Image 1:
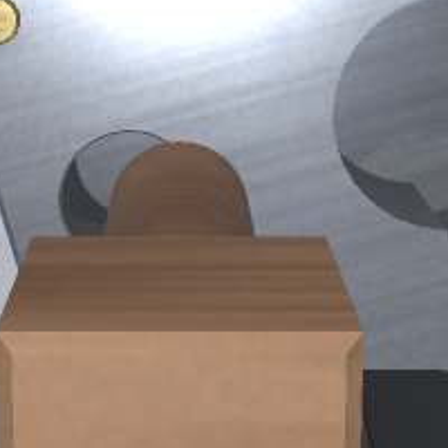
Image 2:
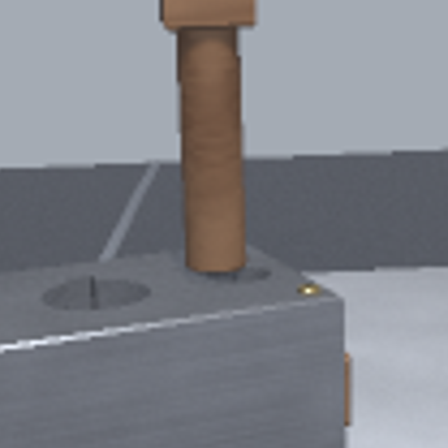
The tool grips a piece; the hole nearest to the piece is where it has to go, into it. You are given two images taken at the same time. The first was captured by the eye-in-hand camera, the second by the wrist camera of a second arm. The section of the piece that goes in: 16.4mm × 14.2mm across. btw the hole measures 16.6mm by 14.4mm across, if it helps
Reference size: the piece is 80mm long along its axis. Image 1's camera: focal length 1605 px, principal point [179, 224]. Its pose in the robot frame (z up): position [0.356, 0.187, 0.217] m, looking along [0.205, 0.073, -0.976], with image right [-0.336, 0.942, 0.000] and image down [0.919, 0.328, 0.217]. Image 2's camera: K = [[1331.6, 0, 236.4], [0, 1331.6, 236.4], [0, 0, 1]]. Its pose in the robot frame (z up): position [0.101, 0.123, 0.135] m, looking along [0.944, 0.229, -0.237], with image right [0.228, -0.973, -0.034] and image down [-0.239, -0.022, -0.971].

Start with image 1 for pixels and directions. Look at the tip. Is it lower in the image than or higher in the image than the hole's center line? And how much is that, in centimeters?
lower, 0.03 cm
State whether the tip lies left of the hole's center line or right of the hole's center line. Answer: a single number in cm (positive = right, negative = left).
0.51
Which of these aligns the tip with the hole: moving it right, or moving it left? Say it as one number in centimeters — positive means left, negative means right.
0.51
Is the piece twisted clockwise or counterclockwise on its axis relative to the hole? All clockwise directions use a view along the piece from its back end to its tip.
clockwise
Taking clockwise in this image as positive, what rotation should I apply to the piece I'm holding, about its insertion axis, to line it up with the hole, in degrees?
-15°
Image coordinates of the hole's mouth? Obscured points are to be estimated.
[130, 201]
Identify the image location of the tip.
[179, 208]
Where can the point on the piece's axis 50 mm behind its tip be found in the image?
[179, 351]
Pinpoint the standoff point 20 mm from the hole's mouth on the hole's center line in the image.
[123, 245]
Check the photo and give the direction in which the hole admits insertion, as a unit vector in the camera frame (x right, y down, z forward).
[0.00, -0.22, 0.98]
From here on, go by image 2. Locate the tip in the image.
[216, 266]
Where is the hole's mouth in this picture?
[238, 274]
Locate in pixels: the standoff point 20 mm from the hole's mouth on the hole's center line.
[235, 189]
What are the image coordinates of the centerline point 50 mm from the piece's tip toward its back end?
[208, 49]
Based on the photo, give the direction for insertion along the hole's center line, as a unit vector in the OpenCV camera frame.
[0.03, 0.97, 0.24]
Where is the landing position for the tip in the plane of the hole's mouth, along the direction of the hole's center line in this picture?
[216, 275]
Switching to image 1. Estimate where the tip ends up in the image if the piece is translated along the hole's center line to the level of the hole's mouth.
[179, 203]
